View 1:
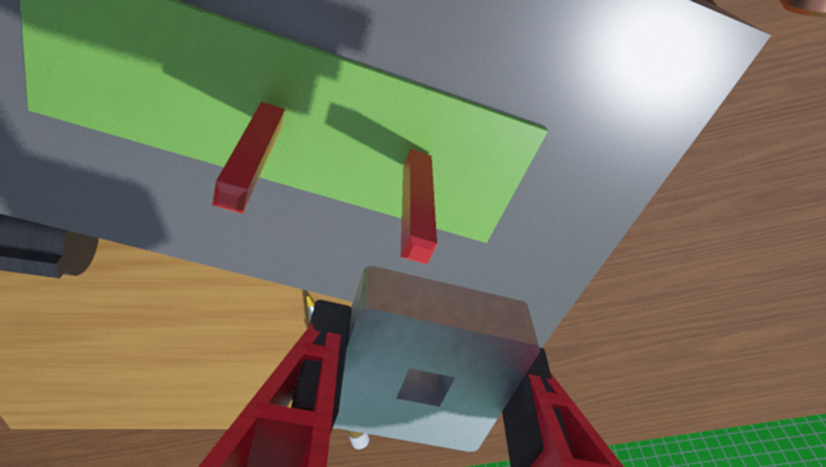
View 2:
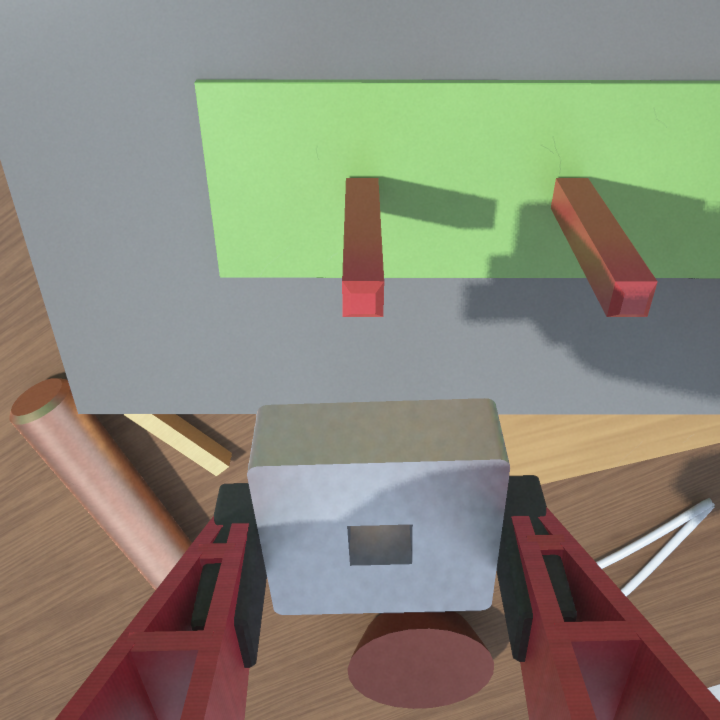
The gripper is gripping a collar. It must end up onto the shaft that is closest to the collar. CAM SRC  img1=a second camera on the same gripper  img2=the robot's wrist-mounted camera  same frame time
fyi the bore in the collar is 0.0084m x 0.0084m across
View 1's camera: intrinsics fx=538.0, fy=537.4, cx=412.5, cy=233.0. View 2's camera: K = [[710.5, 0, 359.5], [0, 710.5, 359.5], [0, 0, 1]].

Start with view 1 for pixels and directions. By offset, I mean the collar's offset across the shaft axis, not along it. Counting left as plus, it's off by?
-0.6 mm

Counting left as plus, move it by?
0.6 mm

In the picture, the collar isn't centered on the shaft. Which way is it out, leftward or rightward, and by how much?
Rightward, 0.6 mm

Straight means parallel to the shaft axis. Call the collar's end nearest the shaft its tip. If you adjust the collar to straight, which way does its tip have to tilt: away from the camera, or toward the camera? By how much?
Toward the camera, 1.8 degrees

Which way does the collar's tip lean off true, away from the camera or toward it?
Away

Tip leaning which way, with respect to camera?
Away from the camera.

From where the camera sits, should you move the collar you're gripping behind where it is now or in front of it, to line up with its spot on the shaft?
Behind

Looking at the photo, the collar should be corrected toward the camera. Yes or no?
No

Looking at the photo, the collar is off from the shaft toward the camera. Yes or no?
Yes

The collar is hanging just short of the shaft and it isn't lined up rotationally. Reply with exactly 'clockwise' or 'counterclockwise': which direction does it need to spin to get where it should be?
clockwise

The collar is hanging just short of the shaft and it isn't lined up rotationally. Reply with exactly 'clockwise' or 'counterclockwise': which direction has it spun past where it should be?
counterclockwise
